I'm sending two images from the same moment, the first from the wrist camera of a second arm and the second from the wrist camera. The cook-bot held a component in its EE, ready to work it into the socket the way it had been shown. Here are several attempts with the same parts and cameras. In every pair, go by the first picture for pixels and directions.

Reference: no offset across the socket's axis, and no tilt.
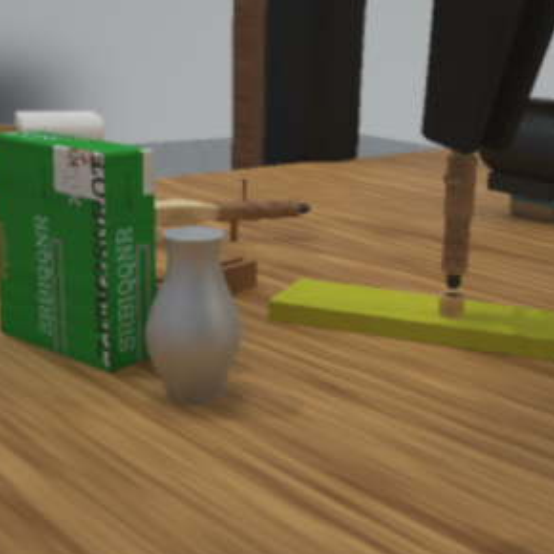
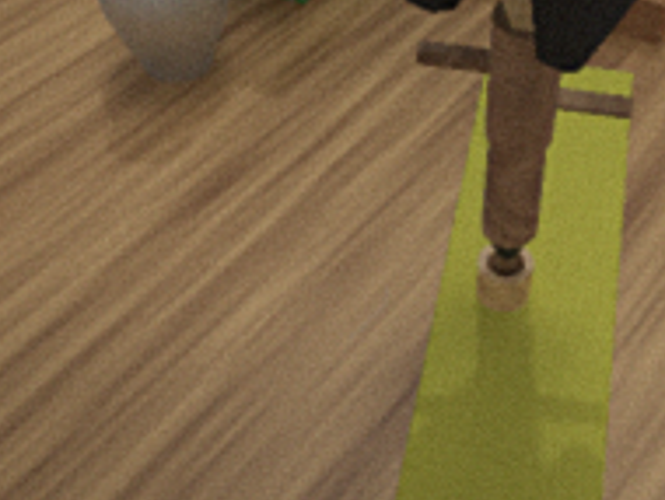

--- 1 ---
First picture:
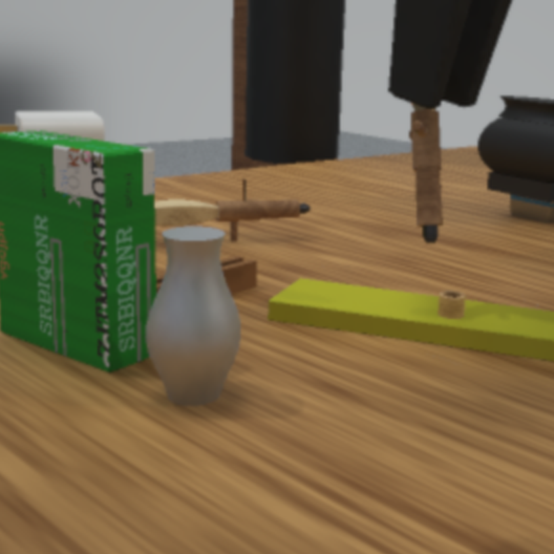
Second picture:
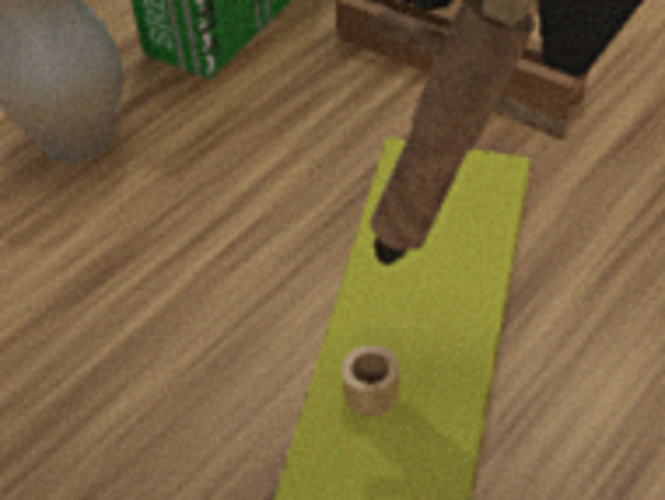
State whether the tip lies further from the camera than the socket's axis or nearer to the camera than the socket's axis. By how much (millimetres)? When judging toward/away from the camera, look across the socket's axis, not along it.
2.3 mm further
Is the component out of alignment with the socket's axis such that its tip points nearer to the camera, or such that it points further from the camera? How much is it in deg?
20.2 deg nearer
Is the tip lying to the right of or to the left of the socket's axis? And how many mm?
7.6 mm left

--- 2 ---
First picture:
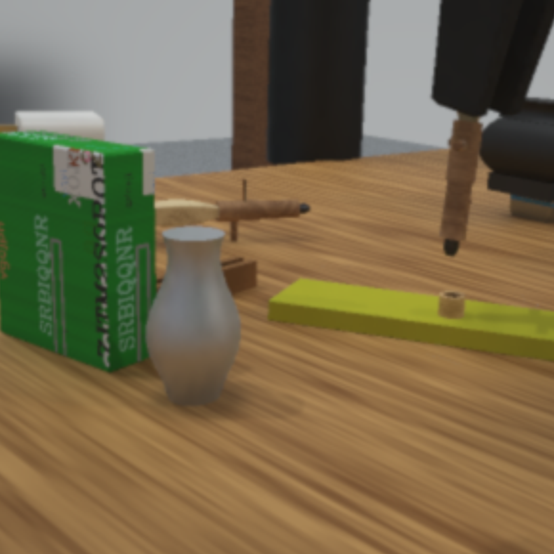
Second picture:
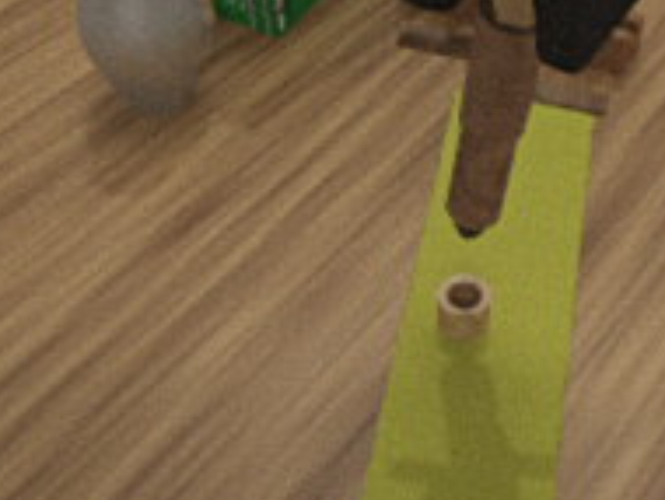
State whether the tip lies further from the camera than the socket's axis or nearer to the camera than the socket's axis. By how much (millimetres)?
0.1 mm further
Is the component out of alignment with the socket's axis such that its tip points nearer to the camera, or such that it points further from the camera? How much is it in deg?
5.6 deg nearer
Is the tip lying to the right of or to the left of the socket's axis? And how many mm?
1.6 mm left

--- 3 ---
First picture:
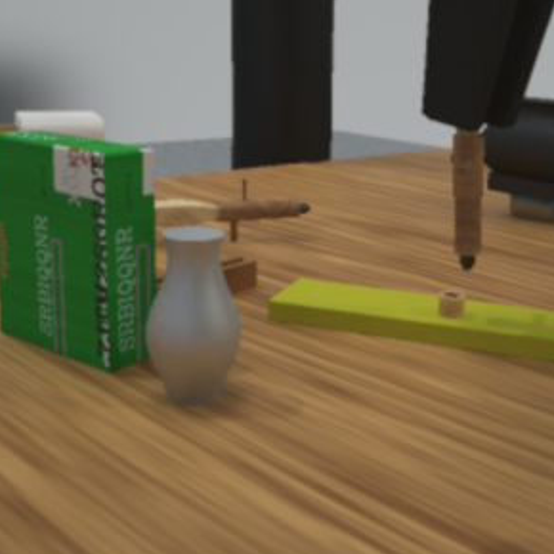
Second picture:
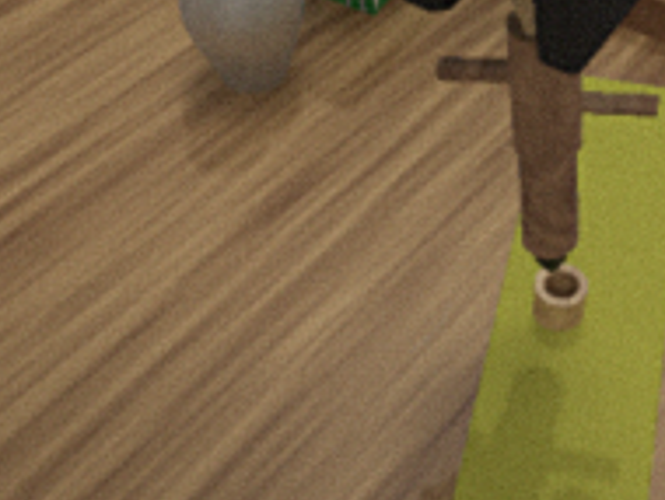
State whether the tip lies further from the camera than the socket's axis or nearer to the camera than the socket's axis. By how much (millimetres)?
2.4 mm nearer
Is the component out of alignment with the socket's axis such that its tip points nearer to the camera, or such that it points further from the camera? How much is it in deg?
5.1 deg further
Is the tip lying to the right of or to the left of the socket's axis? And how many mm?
3.9 mm right
